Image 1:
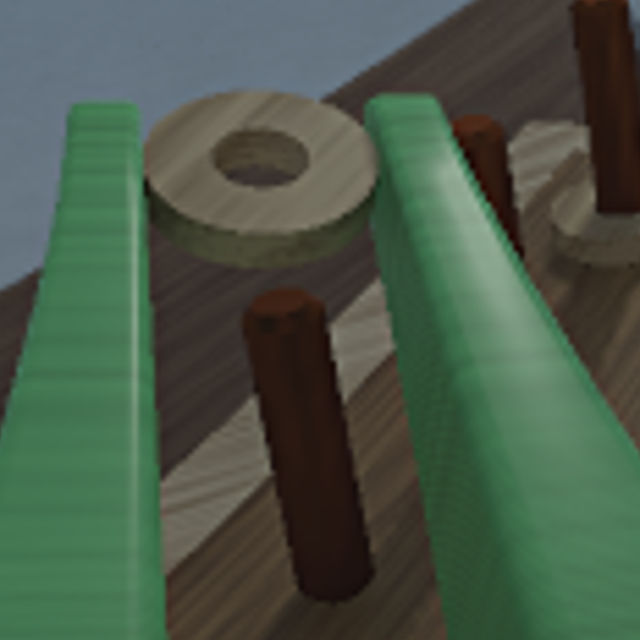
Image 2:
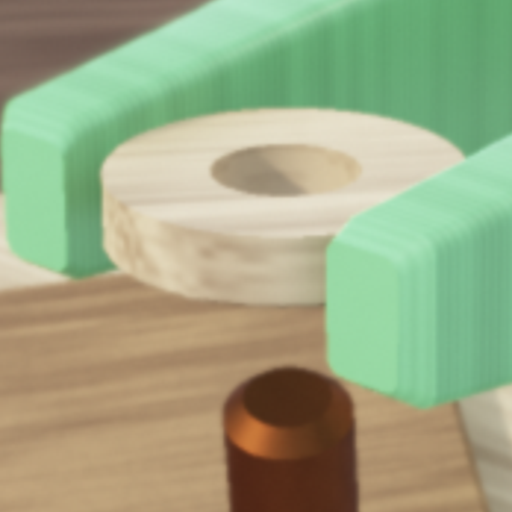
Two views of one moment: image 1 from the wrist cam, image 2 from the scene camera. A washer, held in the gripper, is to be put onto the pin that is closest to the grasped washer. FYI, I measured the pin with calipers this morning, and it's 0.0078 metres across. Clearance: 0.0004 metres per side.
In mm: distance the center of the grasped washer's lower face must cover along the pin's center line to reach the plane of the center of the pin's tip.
12 mm

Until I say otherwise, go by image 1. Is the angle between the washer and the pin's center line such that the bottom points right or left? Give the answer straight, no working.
Left

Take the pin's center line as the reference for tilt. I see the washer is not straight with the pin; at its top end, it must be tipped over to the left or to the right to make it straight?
It must be tipped to the left.

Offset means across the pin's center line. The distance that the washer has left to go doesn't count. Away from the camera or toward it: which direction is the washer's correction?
Away from the camera.

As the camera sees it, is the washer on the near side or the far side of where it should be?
the near side

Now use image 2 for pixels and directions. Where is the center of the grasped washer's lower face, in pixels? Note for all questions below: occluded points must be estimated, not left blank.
(286, 240)

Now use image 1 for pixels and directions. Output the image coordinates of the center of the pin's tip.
(279, 301)

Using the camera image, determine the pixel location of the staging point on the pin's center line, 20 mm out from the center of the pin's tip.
(239, 106)

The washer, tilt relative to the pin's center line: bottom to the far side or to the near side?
Far side

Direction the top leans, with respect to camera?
Toward the camera.

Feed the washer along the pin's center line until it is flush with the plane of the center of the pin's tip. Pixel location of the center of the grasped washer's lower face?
(280, 304)

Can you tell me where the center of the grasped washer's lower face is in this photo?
(257, 194)

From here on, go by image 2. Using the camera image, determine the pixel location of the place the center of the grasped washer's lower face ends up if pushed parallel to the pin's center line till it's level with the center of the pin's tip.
(295, 390)

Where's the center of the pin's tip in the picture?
(287, 397)

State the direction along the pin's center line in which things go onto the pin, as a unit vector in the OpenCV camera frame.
[0.01, 0.72, 0.70]

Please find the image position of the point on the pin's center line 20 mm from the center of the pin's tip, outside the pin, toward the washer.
(270, 130)
